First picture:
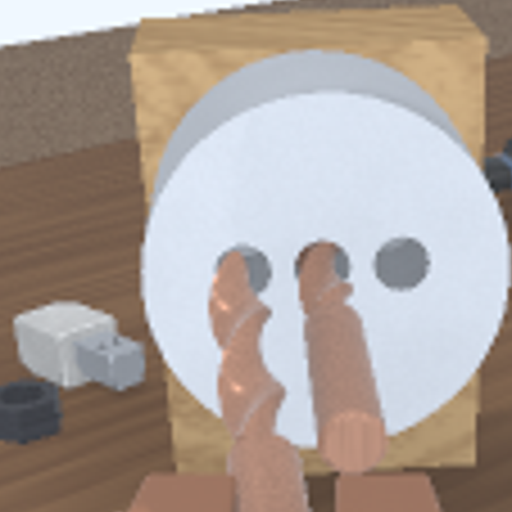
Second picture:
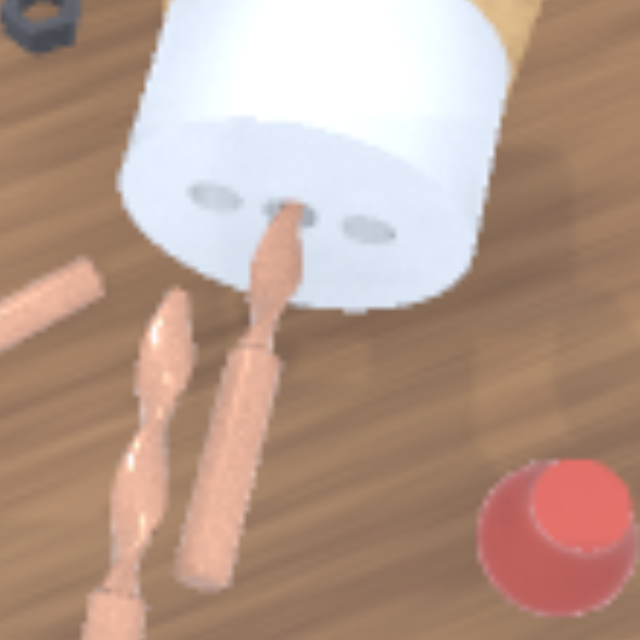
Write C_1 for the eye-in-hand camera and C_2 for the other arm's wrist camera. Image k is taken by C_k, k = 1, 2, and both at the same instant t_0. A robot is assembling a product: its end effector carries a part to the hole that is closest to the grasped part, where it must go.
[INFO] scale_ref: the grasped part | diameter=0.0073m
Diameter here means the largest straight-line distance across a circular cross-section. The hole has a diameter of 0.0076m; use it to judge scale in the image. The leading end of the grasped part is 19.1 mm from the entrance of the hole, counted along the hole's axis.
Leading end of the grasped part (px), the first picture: (235, 278)
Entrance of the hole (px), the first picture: (243, 272)
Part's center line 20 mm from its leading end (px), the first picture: (247, 359)
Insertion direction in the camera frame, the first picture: [-0.07, -0.54, 0.84]
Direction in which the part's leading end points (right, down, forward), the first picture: [-0.13, -0.63, 0.77]
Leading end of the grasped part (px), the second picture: (178, 298)
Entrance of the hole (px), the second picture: (215, 197)
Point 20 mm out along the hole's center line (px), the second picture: (181, 324)
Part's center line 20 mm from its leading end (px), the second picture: (149, 443)
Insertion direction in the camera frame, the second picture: [0.24, -0.91, 0.33]
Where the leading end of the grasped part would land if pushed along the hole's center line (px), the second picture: (211, 175)
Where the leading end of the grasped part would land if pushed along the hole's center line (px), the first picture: (235, 229)
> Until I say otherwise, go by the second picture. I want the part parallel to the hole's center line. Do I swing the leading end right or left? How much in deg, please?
4° right
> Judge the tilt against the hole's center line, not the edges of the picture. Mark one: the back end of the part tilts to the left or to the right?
right
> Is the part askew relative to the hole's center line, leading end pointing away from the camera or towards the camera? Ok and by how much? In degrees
6° towards
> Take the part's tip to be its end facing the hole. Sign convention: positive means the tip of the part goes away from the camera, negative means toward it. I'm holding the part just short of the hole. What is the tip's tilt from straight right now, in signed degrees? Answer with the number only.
-6
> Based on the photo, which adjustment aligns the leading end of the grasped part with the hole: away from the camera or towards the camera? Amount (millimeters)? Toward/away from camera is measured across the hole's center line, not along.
5.8 mm away
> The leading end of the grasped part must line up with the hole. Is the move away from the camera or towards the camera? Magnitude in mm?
5.8 mm away
